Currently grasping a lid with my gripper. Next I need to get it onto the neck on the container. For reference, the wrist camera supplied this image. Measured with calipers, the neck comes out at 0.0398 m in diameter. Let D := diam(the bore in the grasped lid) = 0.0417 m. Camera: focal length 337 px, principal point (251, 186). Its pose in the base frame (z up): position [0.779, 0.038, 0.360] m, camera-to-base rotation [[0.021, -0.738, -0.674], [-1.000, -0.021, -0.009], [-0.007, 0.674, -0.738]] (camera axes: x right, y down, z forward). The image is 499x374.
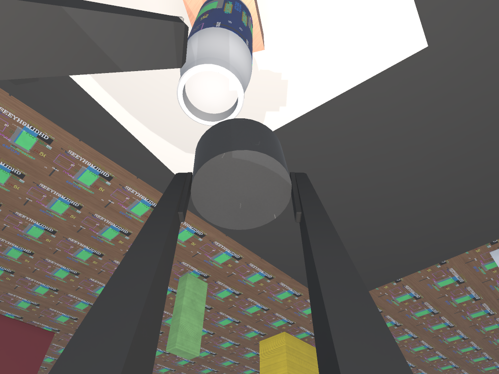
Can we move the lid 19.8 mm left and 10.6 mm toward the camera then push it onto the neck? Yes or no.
No. Swing the lid's tail end 3.5° left and 5.9° away from the camera, pivoting on its leading end. Then make that move, and guide it straight on.
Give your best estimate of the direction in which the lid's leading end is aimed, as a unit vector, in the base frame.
[-0.09, 0.07, -0.99]
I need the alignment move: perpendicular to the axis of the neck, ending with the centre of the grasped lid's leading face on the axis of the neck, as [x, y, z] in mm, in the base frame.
[13.2, 18.2, 0.0]
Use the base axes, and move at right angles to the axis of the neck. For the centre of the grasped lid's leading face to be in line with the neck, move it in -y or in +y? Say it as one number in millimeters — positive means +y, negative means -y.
18.2
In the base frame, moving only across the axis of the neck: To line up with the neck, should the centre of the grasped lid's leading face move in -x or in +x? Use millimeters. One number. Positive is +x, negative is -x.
13.2
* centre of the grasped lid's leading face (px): (239, 157)
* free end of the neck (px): (210, 97)
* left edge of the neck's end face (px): (177, 92)
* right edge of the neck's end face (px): (242, 102)
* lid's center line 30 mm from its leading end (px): (241, 193)
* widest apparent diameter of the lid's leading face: 87 px
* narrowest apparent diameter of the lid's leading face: 74 px
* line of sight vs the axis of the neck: 28.4°
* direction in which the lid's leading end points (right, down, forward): [-0.07, -0.60, 0.80]
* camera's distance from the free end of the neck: 20.6 cm
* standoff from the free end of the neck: 40.2 mm
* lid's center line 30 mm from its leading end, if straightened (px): (236, 197)
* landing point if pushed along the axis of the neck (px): (241, 118)
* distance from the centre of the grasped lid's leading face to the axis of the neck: 22.5 mm
